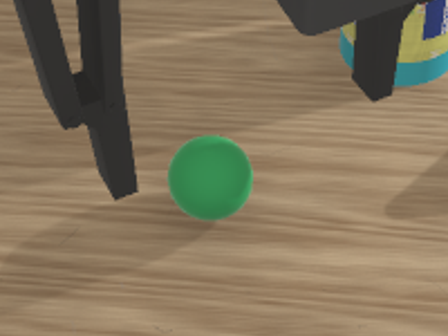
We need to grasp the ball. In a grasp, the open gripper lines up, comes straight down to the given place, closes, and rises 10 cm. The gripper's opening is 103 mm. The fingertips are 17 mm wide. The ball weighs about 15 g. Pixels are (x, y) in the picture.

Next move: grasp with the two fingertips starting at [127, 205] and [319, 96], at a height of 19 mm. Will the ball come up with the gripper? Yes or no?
Yes
